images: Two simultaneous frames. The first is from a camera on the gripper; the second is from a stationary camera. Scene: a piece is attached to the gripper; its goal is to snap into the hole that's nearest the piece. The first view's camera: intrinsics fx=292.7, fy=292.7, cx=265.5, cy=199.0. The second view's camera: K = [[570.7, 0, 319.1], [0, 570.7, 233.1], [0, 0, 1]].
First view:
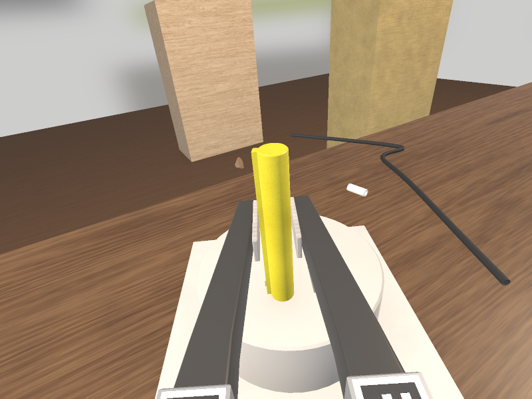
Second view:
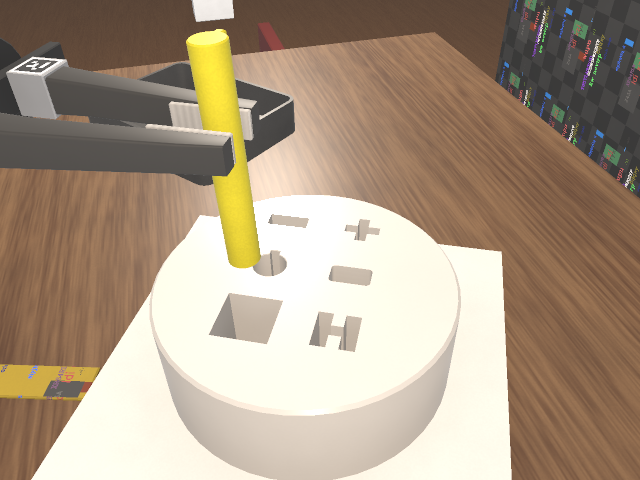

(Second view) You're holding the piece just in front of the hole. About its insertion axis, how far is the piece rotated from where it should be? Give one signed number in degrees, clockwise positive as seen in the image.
+9°
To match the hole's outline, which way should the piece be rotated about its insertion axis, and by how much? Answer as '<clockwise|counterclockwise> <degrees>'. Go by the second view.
counterclockwise 9
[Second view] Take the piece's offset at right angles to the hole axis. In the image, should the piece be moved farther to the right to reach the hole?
Yes
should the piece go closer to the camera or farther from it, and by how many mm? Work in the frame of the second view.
closer to the camera, 3.1 mm
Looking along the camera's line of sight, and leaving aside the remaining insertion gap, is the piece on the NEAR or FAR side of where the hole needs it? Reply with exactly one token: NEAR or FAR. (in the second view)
FAR
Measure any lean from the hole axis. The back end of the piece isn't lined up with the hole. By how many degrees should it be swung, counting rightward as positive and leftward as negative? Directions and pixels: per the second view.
+2°
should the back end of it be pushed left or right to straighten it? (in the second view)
right
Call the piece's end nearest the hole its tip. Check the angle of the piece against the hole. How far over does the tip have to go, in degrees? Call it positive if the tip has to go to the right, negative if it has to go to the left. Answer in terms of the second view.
-2°
